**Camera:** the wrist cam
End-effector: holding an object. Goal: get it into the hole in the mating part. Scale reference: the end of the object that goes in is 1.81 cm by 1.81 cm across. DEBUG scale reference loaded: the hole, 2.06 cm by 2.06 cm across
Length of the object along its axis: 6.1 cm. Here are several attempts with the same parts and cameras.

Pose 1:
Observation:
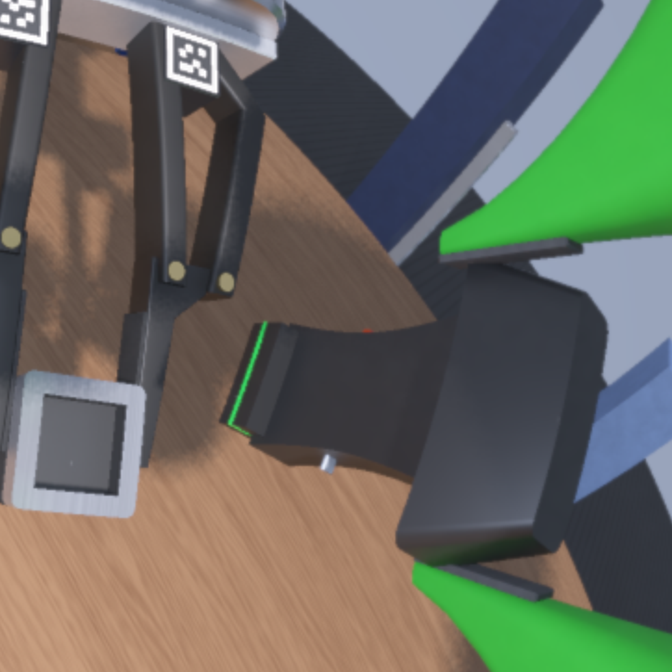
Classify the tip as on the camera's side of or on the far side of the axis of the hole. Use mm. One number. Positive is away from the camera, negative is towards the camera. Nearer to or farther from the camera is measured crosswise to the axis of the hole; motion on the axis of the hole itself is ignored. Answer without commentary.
19.5
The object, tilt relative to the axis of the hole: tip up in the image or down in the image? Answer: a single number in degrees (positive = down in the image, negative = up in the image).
-8

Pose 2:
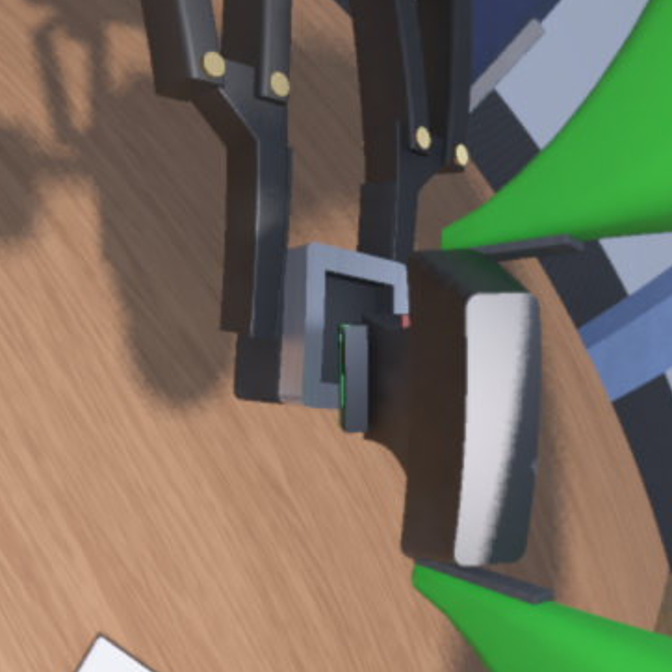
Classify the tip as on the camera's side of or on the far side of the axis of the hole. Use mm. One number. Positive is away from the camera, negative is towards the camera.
-0.7
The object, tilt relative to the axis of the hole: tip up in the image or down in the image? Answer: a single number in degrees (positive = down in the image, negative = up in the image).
-4
